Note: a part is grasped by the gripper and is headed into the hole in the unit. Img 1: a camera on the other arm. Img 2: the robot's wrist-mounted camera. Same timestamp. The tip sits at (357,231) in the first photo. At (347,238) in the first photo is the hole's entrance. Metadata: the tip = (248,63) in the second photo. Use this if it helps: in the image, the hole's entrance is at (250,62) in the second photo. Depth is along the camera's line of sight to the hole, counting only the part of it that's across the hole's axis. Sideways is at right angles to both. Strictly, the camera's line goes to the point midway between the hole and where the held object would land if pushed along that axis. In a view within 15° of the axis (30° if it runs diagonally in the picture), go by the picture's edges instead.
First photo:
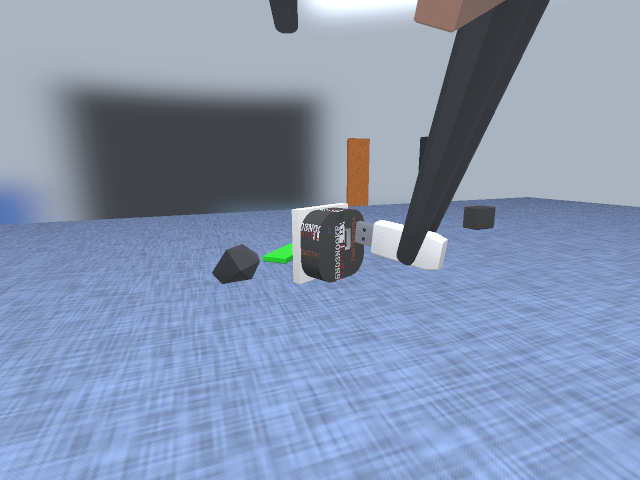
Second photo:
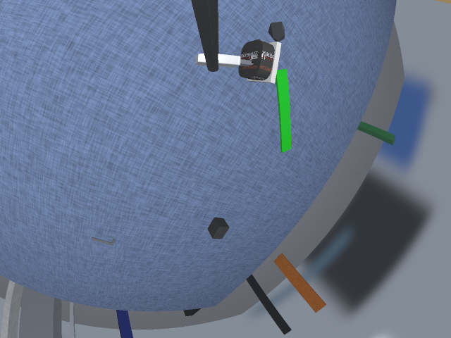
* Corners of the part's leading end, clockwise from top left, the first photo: (356,222), (360,220), (358,240), (354,242)
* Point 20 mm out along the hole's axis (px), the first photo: (376,244)
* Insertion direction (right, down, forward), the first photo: [-0.71, -0.15, 0.69]
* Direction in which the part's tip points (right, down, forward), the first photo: [-0.78, -0.26, 0.58]
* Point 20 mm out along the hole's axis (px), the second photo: (232,57)
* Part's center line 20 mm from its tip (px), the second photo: (228,61)
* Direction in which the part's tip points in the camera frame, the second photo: [0.95, -0.09, 0.29]
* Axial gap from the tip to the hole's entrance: 4 mm
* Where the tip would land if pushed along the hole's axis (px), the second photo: (252,64)
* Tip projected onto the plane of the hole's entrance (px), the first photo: (351,230)
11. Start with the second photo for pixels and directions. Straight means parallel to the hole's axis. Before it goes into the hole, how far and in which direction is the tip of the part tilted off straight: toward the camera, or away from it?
6° toward the camera
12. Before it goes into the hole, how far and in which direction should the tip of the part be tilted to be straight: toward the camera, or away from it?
6° away from the camera
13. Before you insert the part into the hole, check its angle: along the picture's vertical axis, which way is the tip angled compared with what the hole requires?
Up
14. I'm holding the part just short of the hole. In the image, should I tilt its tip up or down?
Down
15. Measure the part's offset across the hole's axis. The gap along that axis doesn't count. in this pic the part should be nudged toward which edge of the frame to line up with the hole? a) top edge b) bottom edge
a
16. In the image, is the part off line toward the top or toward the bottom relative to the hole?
Toward the bottom
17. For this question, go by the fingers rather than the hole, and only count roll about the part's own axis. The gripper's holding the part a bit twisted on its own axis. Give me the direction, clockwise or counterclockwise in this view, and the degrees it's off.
Clockwise, 25°
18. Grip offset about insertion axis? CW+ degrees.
+25°
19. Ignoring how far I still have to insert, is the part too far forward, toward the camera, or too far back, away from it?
It's too far forward.
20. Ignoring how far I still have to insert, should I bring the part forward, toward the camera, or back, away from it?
I should bring it back.
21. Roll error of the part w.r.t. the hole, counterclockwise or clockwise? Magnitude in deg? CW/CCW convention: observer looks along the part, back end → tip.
3° counterclockwise
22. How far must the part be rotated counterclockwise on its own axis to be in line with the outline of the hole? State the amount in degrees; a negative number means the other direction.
-3
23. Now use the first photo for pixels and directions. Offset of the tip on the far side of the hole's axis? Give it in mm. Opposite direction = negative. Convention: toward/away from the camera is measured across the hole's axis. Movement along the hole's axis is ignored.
2
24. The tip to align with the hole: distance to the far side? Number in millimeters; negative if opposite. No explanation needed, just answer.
-2
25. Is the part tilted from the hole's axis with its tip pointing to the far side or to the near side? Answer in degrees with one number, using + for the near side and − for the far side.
8
